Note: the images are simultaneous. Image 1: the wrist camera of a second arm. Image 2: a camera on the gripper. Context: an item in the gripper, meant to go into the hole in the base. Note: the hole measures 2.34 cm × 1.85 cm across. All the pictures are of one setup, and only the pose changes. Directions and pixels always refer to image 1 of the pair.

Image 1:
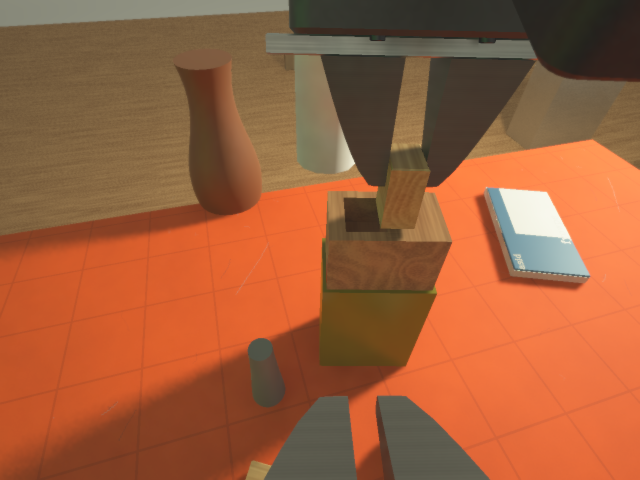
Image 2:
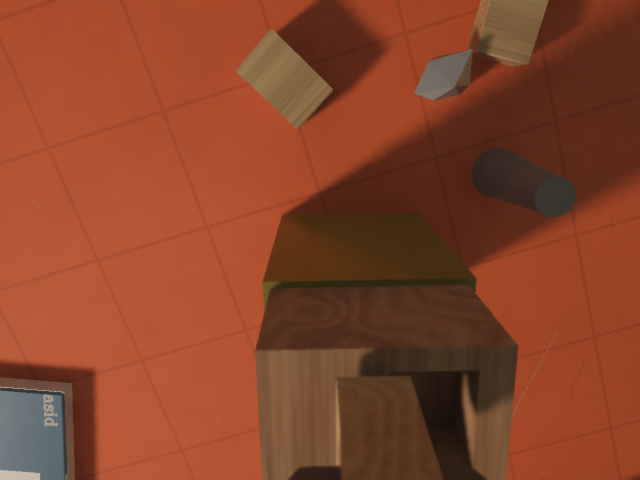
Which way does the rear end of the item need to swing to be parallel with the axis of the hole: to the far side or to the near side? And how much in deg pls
Near side, 1.5°
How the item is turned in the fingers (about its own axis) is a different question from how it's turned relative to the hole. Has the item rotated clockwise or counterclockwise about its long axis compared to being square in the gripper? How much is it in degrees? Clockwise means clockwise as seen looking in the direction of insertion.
0.0°
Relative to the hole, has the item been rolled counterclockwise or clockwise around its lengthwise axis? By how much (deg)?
Clockwise, 0.4°
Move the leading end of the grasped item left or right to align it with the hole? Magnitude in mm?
Left, 13.1 mm
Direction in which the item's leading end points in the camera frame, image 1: [-0.02, 0.71, 0.70]

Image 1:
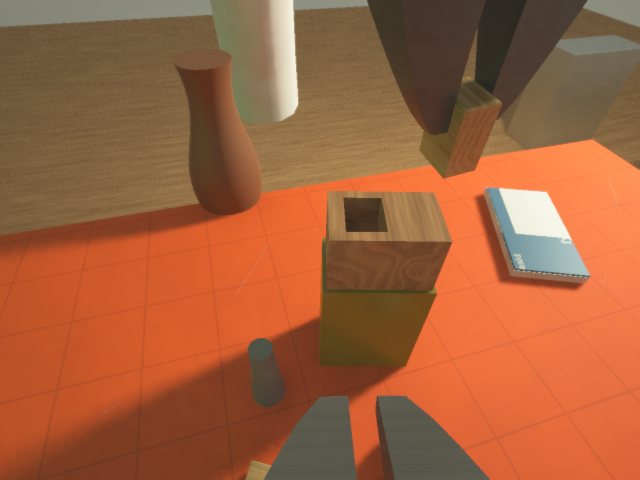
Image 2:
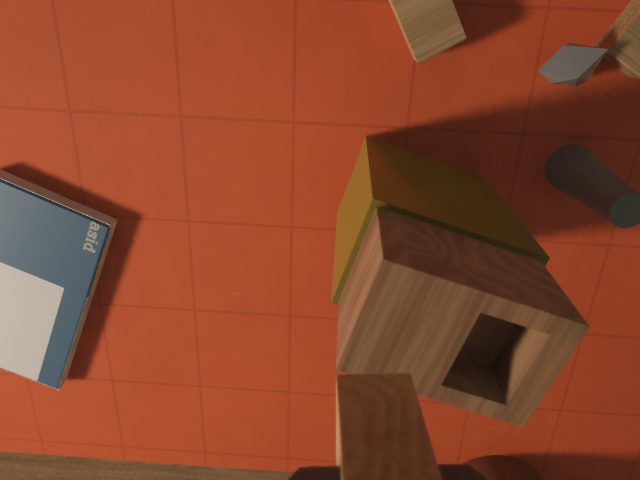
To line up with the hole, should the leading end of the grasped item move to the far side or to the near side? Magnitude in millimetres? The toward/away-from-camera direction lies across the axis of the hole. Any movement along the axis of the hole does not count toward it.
Near side, 14.1 mm
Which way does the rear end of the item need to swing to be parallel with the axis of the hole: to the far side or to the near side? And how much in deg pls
Far side, 5.6°
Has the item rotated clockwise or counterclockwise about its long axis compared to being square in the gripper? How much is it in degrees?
0.0°
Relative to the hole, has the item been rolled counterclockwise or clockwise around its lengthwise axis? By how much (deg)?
Counterclockwise, 18.9°
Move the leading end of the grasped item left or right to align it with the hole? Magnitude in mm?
Left, 28.9 mm
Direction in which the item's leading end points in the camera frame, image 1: [0.02, 0.63, 0.78]

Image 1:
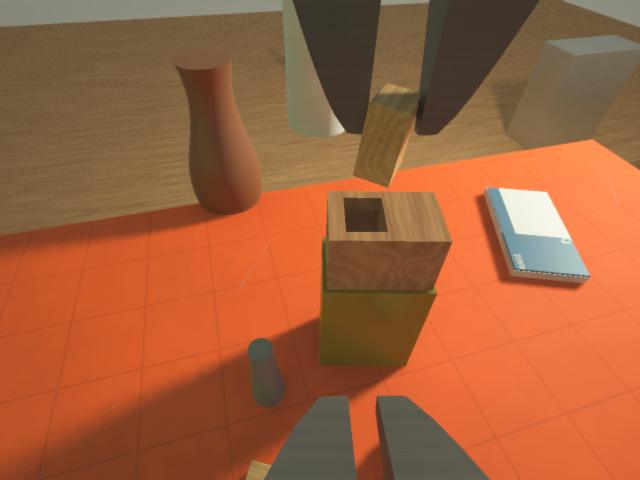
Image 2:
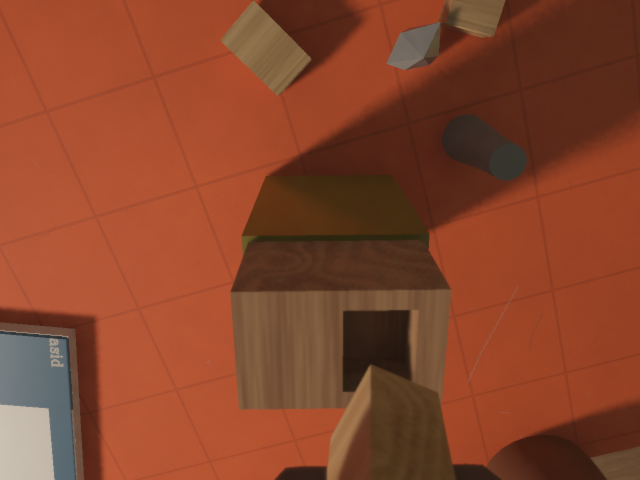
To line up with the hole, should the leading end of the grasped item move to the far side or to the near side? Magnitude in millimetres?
Far side, 0.9 mm
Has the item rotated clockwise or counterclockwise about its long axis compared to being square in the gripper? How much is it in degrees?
Clockwise, 23.6°
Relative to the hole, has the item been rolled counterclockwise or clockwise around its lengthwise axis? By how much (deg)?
Clockwise, 23.6°
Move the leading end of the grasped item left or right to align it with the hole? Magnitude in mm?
Left, 2.5 mm
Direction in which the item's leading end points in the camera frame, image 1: [-0.12, 0.69, 0.71]

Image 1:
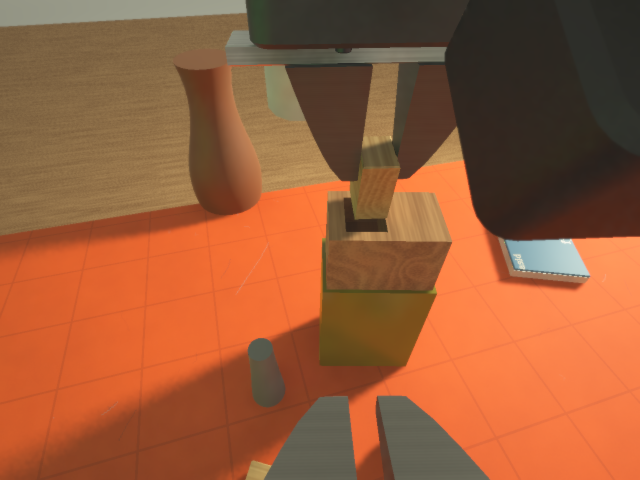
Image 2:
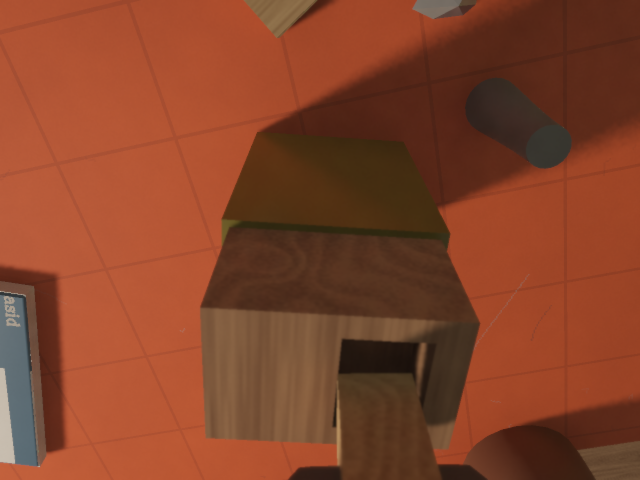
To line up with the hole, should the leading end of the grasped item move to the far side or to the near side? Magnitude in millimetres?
Near side, 5.1 mm
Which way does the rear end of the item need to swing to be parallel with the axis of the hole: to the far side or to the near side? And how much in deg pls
Far side, 6.4°
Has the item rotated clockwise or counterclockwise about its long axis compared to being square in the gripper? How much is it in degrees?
0.0°
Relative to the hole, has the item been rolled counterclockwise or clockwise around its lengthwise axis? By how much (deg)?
Counterclockwise, 4.3°
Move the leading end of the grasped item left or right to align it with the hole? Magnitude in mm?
Left, 0.5 mm
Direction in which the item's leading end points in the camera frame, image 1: [-0.03, 0.61, 0.79]

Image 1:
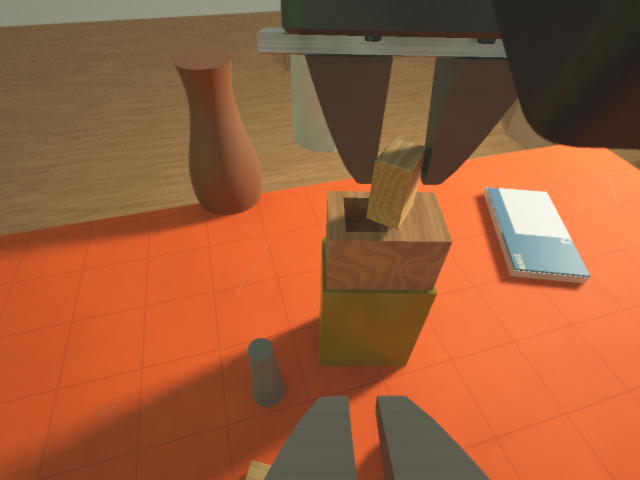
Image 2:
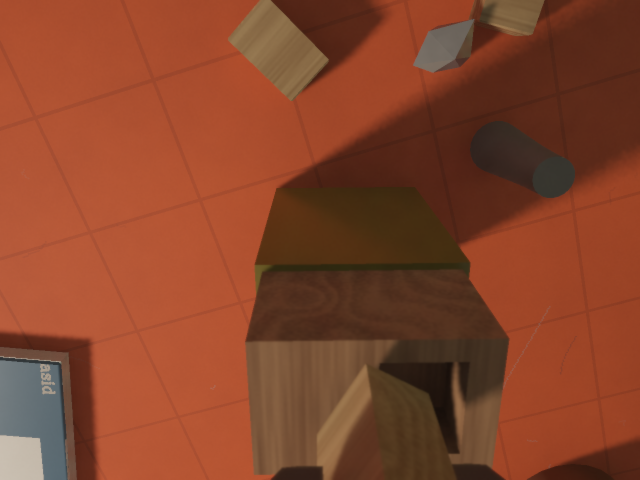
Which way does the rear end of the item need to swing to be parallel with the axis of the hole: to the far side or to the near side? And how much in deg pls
Near side, 0.2°
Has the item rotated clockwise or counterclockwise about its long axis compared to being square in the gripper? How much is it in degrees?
Clockwise, 29.8°
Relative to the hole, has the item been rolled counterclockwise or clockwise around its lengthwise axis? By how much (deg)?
Clockwise, 29.8°
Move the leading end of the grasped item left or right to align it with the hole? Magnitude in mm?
Left, 11.1 mm
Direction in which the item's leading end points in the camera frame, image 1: [-0.02, 0.70, 0.72]

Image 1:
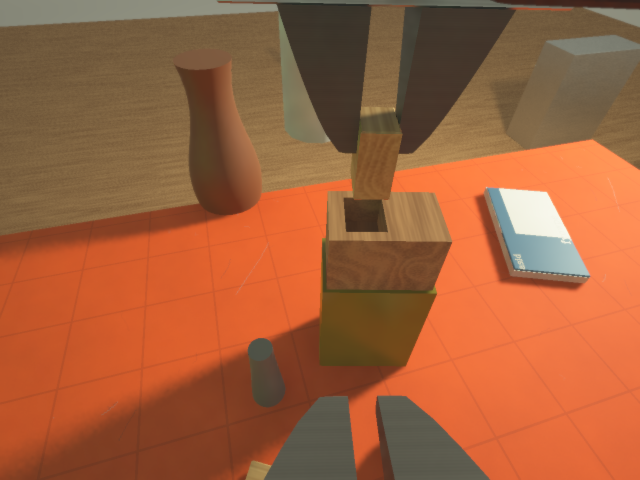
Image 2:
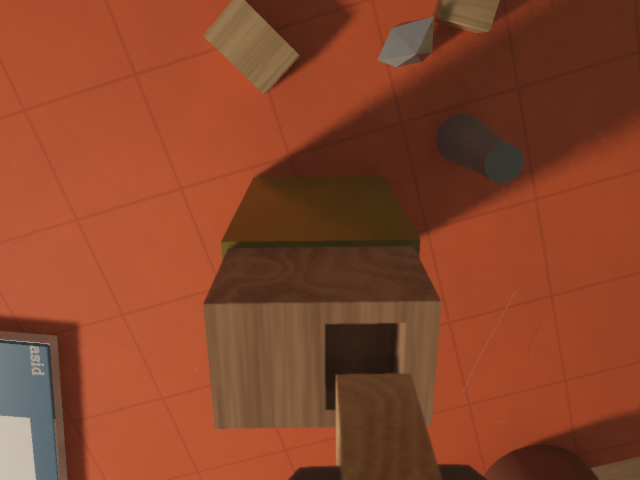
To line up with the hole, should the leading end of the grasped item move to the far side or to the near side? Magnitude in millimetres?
0.0 mm
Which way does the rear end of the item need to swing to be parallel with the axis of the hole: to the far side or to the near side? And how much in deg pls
0.0°
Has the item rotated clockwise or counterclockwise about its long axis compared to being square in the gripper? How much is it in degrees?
0.0°
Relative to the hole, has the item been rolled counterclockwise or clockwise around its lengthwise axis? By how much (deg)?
0.0°
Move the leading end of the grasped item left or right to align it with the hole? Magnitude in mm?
0.0 mm
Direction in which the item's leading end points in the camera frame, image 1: [-0.02, 0.70, 0.72]
